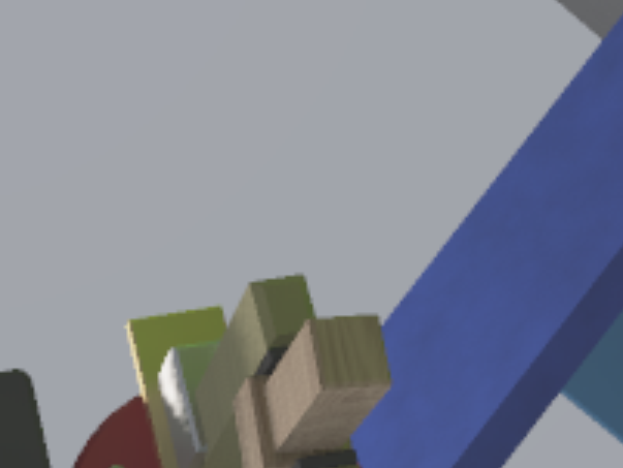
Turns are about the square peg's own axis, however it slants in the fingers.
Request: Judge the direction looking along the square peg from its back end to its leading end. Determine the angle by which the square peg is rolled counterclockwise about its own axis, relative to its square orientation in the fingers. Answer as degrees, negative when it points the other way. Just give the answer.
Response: +5

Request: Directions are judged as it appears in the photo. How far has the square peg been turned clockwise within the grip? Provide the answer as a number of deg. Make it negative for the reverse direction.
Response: +5

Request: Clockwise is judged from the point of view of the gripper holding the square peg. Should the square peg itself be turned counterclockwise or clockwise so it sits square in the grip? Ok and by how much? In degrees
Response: clockwise, 5°
